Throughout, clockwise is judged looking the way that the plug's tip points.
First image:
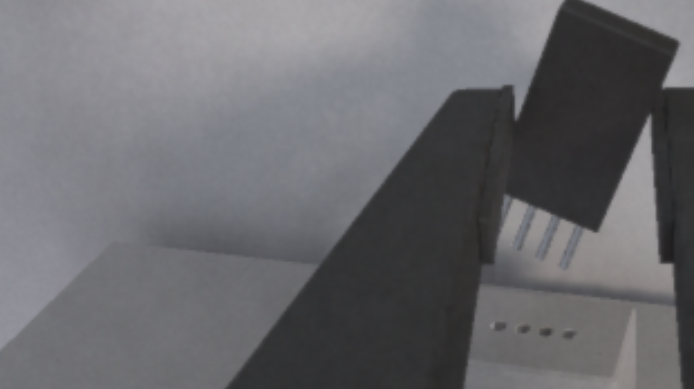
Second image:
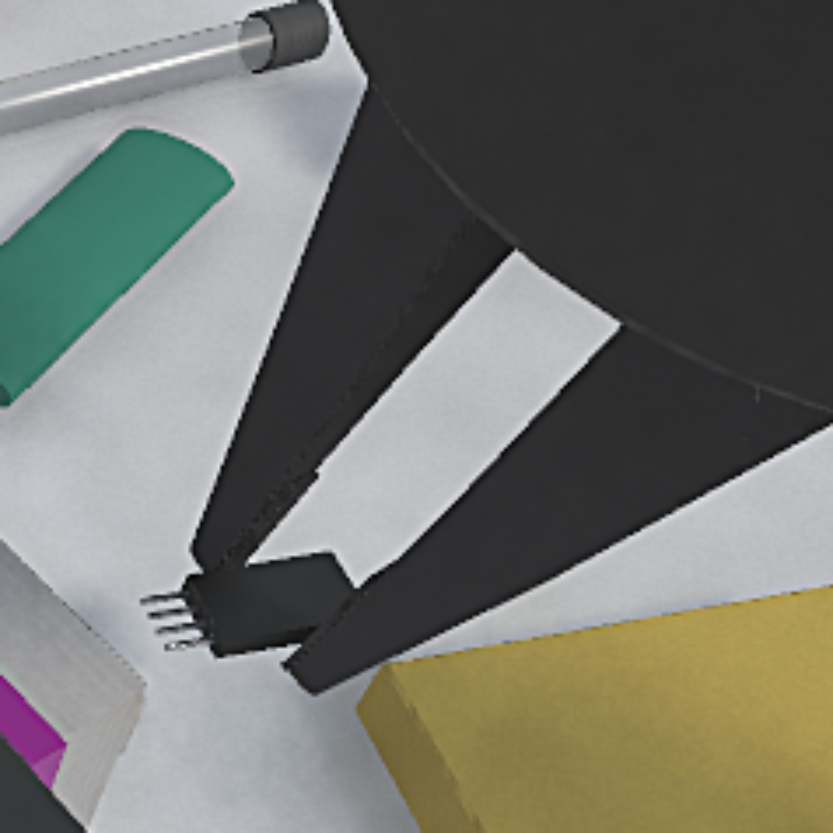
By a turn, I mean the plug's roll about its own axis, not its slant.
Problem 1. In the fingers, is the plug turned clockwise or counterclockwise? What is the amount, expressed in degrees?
clockwise, 11.7°
